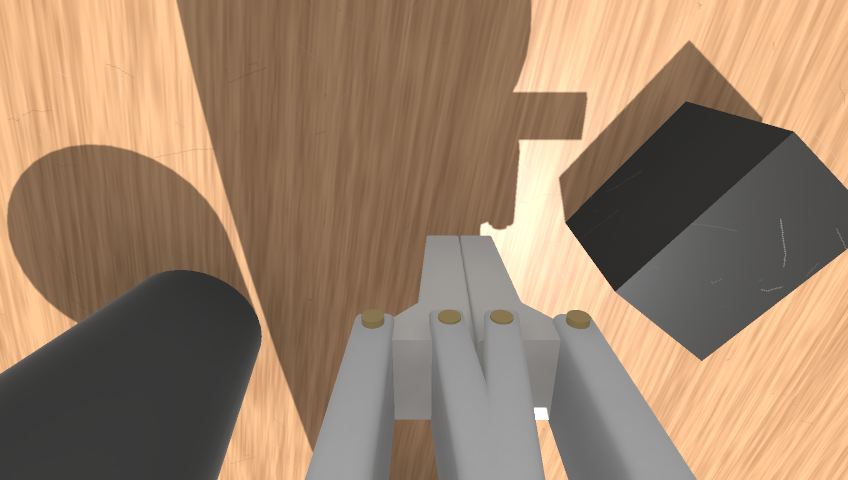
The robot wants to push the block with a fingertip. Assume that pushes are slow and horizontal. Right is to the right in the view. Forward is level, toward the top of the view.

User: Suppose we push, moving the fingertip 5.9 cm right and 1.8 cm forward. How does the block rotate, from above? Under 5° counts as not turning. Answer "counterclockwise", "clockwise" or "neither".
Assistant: neither

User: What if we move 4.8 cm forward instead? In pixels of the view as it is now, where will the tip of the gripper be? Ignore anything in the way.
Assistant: (463, 101)
